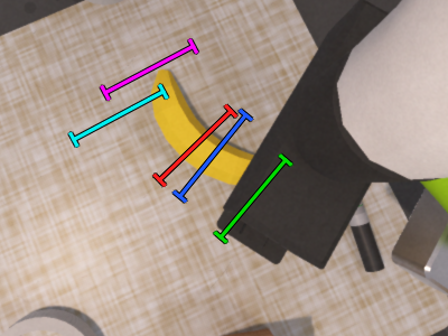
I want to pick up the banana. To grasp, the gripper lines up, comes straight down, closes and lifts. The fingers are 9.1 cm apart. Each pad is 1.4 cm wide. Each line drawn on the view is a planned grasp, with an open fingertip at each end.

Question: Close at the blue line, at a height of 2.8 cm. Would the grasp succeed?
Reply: No
